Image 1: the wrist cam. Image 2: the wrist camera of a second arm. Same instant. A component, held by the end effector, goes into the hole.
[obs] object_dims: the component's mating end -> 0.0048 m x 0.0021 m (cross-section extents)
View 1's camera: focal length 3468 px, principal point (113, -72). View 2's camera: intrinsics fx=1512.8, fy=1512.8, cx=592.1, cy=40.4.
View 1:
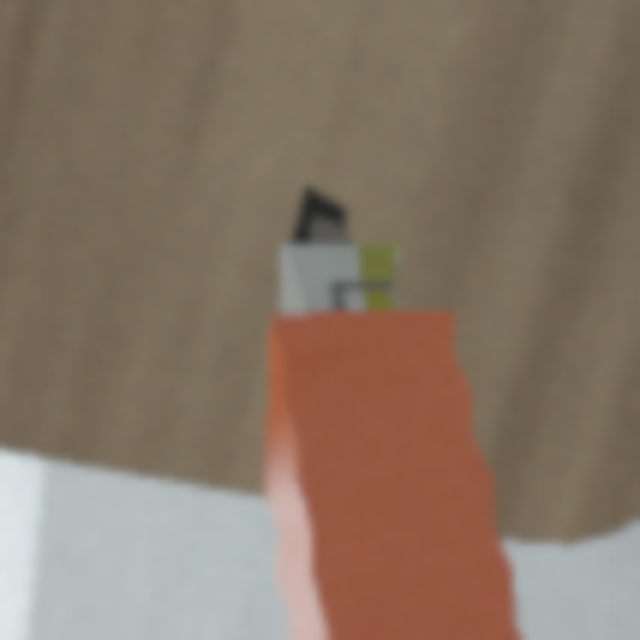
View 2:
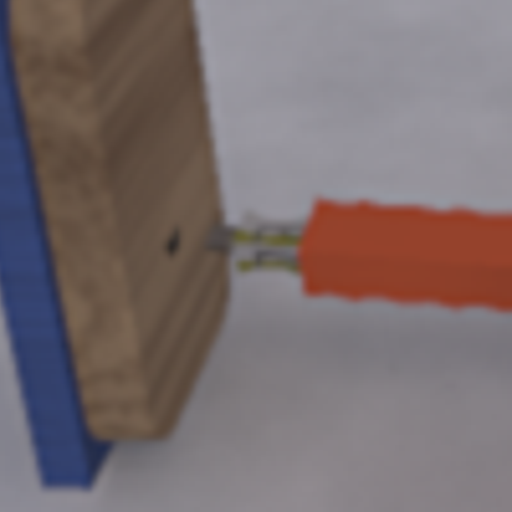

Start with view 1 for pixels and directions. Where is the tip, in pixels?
(330, 250)
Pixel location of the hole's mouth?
(318, 233)
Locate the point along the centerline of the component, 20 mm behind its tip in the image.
(366, 448)
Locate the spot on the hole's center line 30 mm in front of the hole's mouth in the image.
(356, 508)
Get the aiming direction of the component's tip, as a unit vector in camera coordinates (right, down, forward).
[-0.04, -0.44, 0.90]
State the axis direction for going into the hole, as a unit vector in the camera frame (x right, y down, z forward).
[-0.01, -0.40, 0.92]
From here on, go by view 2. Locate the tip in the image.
(209, 238)
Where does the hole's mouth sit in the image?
(173, 244)
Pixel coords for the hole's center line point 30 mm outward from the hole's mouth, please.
(370, 247)
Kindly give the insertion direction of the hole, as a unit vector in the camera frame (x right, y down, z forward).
[-1.00, -0.01, 0.06]
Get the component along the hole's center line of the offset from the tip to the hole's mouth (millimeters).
5
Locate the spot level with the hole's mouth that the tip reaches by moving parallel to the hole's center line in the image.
(176, 238)
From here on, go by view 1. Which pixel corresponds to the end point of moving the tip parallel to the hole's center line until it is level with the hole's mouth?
(324, 209)
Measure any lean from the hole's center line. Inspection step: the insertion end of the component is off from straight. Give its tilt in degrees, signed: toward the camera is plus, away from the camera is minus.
3°
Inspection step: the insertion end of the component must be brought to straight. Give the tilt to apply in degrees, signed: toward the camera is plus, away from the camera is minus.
-3°
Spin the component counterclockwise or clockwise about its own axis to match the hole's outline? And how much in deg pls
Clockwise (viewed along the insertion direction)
11 deg clockwise
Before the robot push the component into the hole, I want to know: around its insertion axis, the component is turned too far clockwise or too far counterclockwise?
Too far counterclockwise
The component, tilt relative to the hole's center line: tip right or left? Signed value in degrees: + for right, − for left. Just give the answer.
-1
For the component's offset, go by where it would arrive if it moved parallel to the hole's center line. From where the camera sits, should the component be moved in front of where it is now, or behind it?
behind
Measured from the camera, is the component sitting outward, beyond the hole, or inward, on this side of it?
Inward
